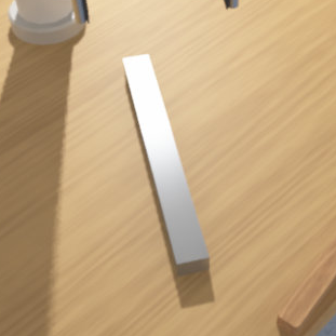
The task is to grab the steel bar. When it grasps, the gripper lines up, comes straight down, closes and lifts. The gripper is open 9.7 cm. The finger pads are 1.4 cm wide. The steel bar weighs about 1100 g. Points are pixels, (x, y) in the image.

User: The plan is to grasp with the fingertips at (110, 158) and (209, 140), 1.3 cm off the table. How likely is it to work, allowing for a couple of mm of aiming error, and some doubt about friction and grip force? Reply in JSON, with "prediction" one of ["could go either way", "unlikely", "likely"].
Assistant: {"prediction": "likely"}
